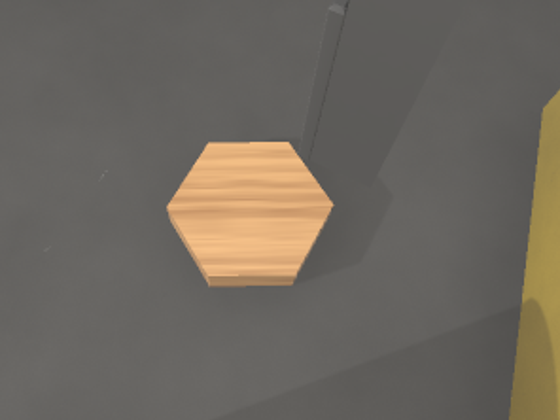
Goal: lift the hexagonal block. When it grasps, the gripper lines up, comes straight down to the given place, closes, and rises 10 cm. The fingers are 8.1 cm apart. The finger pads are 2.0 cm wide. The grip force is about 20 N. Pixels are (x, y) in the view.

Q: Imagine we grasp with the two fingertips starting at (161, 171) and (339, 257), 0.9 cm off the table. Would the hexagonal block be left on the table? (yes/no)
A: no
